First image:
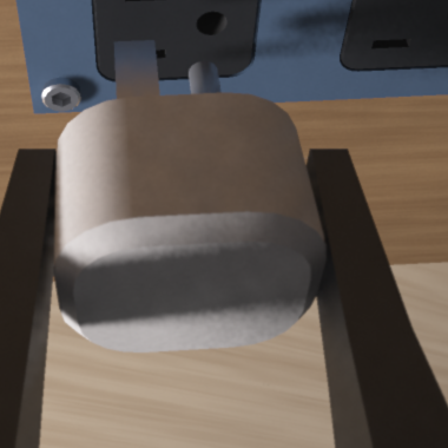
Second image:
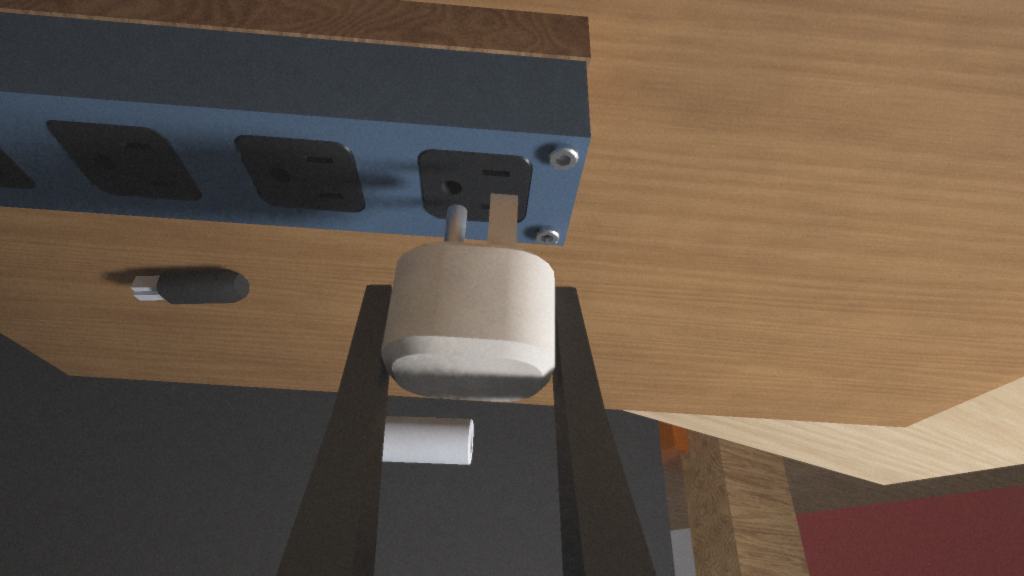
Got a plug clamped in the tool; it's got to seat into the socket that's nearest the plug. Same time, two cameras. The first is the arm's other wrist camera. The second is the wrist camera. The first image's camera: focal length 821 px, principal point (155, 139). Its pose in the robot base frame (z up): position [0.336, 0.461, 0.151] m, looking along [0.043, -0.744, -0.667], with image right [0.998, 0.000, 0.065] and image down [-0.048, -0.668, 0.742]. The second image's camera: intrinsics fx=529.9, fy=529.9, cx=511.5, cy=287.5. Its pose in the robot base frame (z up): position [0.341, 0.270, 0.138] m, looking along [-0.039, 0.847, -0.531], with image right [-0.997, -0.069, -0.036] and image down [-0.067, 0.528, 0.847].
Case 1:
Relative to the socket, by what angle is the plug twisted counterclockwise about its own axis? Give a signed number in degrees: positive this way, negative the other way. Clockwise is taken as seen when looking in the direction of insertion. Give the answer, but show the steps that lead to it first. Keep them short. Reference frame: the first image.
Across its leading end, its midline runs from (116, 74) to (216, 69)
Matched to the socket, that would run from (116, 74) to (216, 69)
So it's rolled about 0°
=> 0
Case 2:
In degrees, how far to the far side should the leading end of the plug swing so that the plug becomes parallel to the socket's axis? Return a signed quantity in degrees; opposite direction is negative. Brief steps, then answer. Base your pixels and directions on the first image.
If it were straight, the plug would be seen about 44° from end-on
It's seen about 42° from end-on
Its back end leans 44 - 42 = 2° to the near side, so its leading end points to the far side
=> -2
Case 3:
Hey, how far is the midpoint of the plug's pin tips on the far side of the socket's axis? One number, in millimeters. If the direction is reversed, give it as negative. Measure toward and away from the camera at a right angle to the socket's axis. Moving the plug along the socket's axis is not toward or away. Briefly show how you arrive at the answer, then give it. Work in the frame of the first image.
The first image: leading end at (166, 71), socket at (176, 24)
The second image: leading end at (481, 211), socket at (474, 189)
Let g be the gap along the axis, d the offset away from the first image's camera, and s the offset to the right in the first image
s ≈ -2.5 mm
In the first image it looks 7.3 mm out along the axis: 0.65 g + 0.76 d + 0.01 s = 7.3
In the second image it looks 4.9 mm out along the axis: 0.74 g - 0.66 d + 0.11 s = 4.9
Solving: g = 8.8 mm, d = 2.1 mm
=> +2.1
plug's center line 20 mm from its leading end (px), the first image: (176, 164)
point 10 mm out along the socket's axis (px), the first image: (181, 65)
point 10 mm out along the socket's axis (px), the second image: (471, 220)
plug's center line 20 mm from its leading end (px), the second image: (475, 281)
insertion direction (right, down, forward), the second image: [0.04, -0.85, 0.53]
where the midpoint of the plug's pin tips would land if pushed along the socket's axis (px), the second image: (484, 183)
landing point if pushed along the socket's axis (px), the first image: (162, 35)
